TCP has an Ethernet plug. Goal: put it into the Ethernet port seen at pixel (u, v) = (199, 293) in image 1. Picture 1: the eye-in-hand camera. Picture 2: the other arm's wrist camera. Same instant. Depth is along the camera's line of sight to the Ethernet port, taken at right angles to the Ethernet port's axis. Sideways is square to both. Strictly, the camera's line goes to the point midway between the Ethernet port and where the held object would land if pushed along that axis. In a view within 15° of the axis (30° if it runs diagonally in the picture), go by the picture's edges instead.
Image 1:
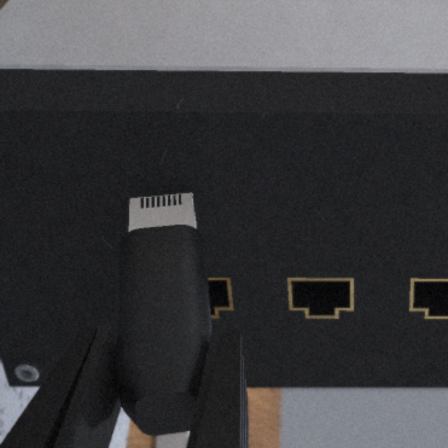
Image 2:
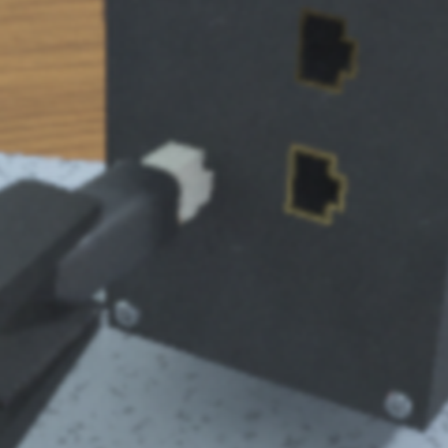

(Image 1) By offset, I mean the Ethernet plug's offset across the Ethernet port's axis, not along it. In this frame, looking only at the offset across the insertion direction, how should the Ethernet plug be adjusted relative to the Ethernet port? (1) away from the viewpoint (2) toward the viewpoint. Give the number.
1
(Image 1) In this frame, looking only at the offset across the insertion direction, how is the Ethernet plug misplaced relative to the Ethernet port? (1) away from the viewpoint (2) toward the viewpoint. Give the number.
2
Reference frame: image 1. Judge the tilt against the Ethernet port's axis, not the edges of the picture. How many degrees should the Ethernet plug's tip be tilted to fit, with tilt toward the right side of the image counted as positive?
11°
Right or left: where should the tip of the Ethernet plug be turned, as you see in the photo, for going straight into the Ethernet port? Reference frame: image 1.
right
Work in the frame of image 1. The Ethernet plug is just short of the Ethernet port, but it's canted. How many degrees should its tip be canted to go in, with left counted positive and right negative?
-11°
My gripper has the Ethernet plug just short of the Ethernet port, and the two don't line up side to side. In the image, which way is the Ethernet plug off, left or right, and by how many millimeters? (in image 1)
Left, 11 mm
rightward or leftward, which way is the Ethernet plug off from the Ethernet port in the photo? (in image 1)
leftward
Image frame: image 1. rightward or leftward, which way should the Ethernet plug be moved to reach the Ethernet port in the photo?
rightward
